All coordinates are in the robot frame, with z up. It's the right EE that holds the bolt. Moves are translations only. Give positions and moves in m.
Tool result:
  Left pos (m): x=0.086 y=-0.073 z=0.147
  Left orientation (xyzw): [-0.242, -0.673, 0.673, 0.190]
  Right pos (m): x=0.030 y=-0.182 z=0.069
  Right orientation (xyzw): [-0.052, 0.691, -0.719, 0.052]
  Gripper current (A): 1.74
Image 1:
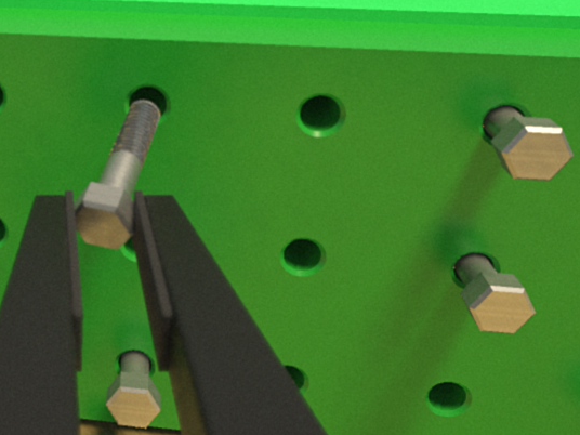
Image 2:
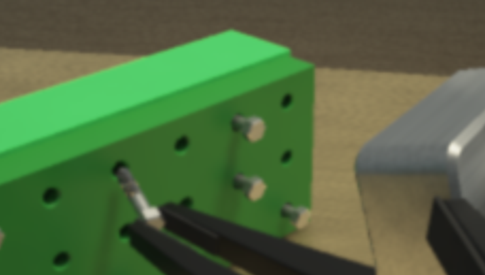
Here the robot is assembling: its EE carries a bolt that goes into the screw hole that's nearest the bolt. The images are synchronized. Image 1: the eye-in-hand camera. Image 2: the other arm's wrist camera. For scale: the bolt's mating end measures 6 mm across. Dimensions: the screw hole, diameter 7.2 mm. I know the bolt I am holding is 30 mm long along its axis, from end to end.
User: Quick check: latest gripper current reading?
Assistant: 1.74 A

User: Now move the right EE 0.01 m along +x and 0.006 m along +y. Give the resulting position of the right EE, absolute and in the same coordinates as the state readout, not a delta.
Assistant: x=0.040 y=-0.176 z=0.069
